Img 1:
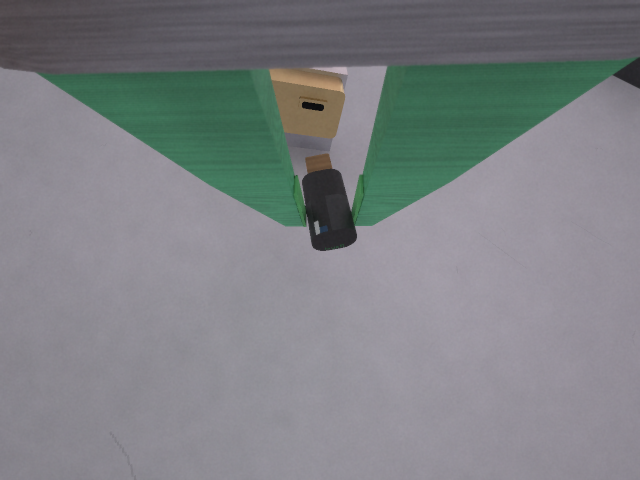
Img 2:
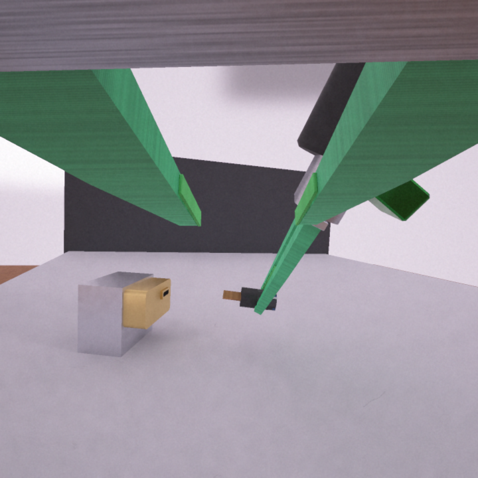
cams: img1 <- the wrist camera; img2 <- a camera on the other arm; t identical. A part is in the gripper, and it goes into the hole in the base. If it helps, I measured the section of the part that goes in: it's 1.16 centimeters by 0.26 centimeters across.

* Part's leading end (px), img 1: [317, 157]
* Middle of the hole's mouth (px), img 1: [312, 106]
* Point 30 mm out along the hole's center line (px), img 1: [314, 135]
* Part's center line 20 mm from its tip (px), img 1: [323, 188]
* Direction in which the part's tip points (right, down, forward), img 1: [-0.15, -0.84, 0.52]
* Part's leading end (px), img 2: [223, 294]
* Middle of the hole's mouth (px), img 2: [166, 293]
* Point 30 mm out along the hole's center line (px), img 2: [198, 295]
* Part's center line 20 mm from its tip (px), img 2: [245, 297]
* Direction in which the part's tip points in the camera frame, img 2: [-0.99, -0.13, -0.02]
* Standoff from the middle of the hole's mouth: 53 mm
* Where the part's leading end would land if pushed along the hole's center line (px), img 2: [166, 289]
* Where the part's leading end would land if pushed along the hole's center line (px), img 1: [313, 101]
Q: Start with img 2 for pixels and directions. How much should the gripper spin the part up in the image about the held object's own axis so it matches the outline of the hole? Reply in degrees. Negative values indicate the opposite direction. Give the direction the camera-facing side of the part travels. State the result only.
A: 16.9
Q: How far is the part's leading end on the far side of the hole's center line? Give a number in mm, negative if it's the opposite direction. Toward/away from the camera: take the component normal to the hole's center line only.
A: -1
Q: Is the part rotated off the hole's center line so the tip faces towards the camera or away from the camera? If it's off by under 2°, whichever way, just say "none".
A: Towards
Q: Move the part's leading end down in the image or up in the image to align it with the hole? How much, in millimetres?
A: 3 mm down
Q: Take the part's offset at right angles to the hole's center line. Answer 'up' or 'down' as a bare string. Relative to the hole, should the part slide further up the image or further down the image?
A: down
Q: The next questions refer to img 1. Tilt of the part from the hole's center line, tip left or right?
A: Left
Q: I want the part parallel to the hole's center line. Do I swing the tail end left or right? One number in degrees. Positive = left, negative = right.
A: 6.0
